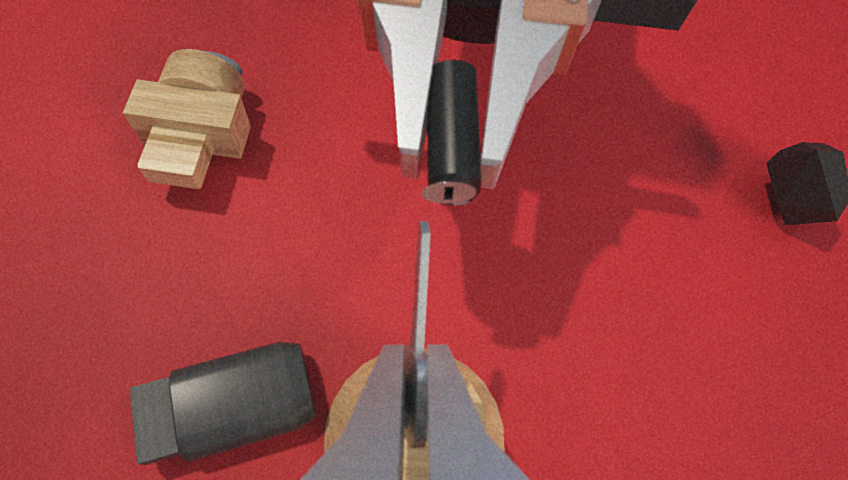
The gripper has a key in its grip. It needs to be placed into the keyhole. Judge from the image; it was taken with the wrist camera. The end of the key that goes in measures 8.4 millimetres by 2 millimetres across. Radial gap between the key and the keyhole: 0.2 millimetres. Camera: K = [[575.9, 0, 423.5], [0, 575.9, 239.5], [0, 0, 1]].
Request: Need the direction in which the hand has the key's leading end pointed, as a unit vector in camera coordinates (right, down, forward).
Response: [0.06, -1.00, -0.01]
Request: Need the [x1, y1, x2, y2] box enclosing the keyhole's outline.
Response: [443, 186, 454, 199]
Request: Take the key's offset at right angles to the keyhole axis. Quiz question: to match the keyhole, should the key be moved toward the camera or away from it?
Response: Away from it
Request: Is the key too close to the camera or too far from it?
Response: Too close
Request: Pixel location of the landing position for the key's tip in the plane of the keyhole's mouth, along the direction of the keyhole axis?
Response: (423, 186)
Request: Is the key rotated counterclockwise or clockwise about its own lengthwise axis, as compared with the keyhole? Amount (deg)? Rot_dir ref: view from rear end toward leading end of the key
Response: 12° clockwise
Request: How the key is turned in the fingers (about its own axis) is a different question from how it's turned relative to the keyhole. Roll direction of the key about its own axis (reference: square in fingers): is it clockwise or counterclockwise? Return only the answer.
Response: Clockwise
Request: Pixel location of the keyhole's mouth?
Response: (448, 193)
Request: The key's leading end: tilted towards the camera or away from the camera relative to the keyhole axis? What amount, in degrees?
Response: 19° towards
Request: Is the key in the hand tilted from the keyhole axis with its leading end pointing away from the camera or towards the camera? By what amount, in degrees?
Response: 19° towards
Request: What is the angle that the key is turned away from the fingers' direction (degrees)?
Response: 62
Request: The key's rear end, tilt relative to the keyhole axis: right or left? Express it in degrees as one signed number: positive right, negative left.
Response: -4
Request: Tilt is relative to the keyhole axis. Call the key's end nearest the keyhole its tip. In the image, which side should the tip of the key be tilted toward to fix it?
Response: Left
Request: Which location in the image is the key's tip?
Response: (423, 221)
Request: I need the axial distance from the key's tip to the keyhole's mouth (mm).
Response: 9.3
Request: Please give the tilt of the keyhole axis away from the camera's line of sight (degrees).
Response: 67
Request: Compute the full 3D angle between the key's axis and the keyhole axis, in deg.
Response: 20
